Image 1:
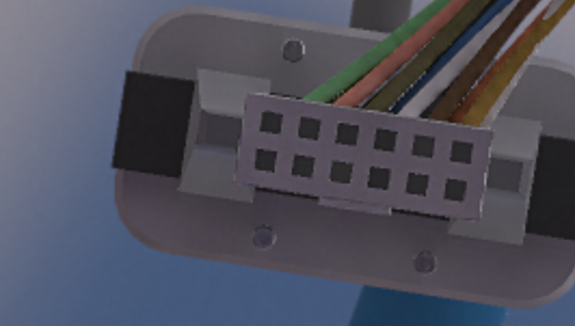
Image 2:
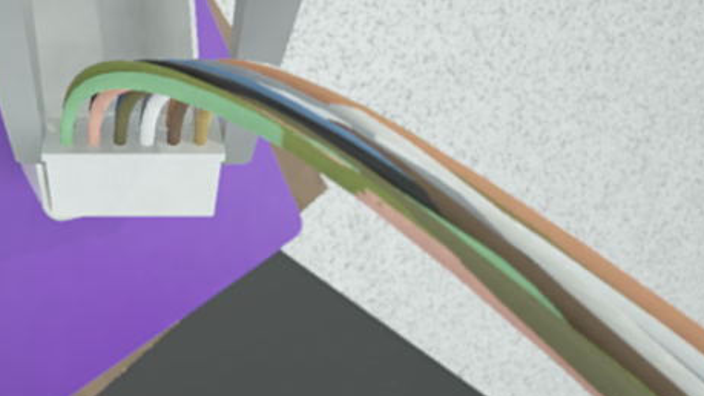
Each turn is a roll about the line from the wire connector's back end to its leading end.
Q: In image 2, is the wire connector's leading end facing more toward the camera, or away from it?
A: Away
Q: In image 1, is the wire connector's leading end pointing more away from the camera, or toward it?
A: Toward
